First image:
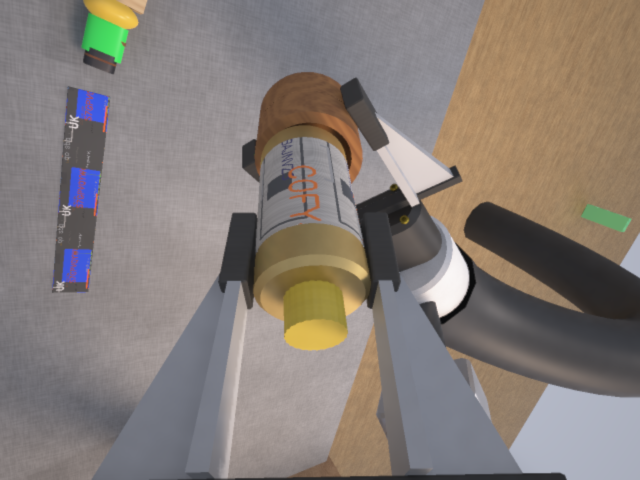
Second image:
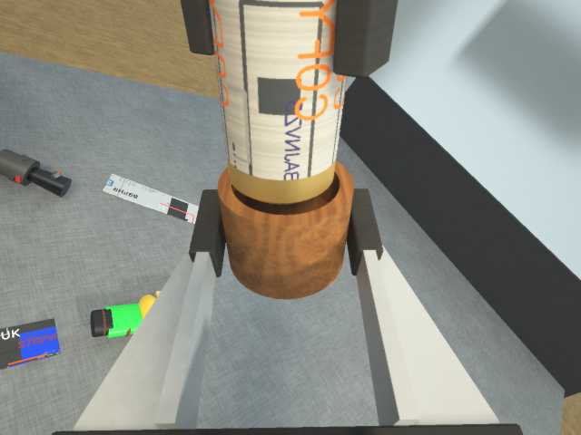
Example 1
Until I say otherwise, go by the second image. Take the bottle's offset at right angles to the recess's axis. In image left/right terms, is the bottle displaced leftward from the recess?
Yes

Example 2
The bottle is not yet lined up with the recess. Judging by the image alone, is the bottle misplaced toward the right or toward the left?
Toward the left

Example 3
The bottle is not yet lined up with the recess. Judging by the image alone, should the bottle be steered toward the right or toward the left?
Toward the right

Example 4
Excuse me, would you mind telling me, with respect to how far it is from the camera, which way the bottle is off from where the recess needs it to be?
Too far from the camera
